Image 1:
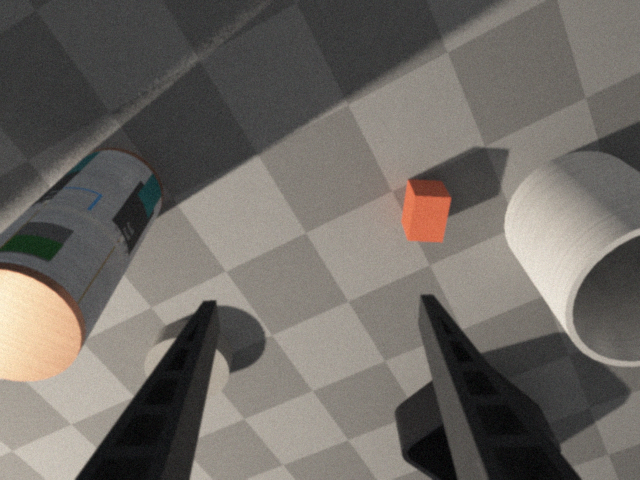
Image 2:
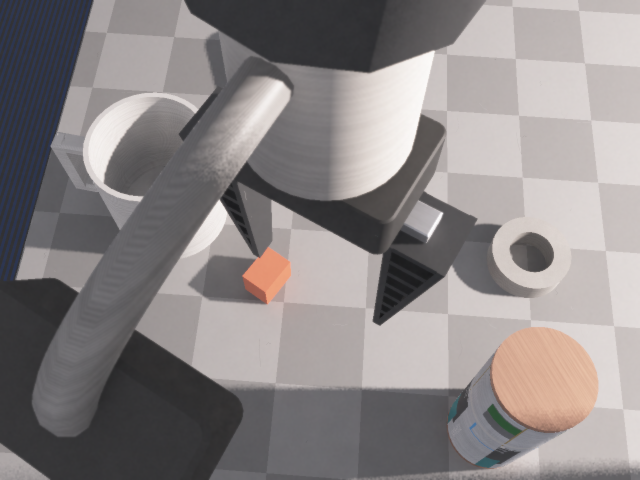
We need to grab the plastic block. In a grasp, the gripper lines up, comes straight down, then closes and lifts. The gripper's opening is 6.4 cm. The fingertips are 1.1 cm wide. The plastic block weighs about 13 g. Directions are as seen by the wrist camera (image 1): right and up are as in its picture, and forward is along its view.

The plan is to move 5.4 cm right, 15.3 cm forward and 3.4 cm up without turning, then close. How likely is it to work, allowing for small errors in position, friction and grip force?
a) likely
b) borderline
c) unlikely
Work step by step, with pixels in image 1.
Open fingertips: (355, 223) and (461, 220)
Their height above the table: 1.0 cm
Way in: clear.
The fingers overlap it by 1.4 cm from their tips.
Width at the pads: 2.1 cm
Once gripped, the pads press on it head-on.
Weight: about 13 g
Center of mass: (424, 210), 1.0 cm horizontally from the middle of where it's gripped
The pads can hold that.
Answer: a

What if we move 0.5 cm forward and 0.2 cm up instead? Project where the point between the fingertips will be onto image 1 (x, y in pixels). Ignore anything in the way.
(318, 303)
